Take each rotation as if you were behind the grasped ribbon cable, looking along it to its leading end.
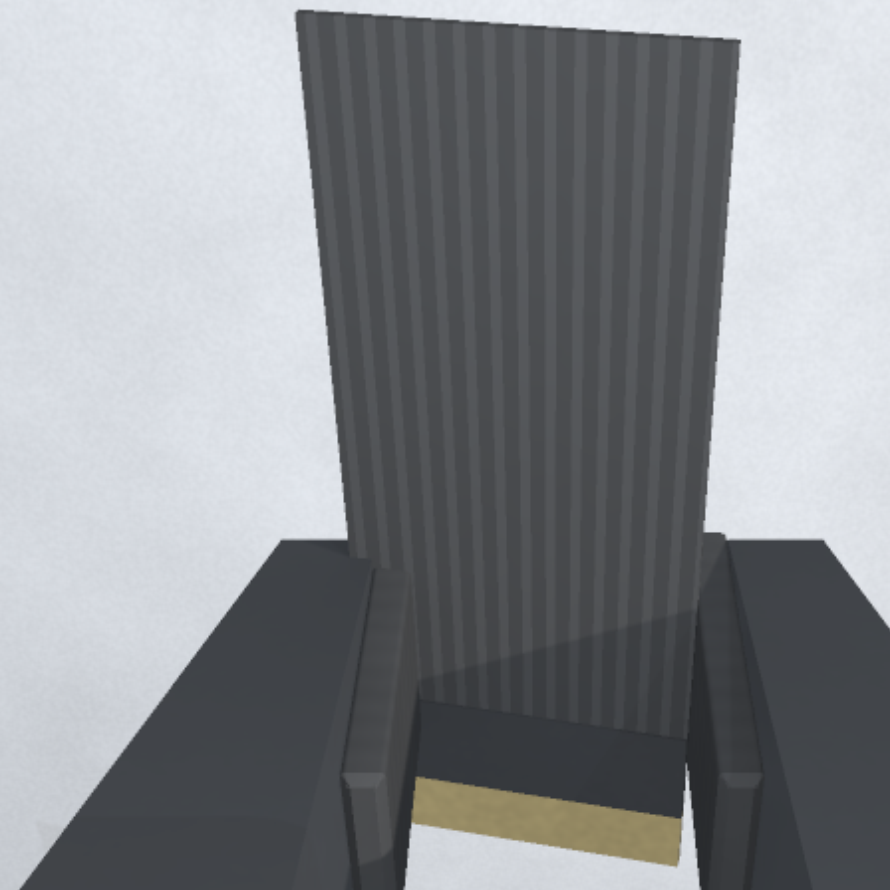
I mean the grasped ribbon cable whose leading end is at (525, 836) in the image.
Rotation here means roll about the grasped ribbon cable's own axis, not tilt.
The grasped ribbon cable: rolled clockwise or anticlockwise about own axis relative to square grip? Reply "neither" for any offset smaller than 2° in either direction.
clockwise

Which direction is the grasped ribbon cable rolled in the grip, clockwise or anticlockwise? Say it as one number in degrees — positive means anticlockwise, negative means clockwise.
-13
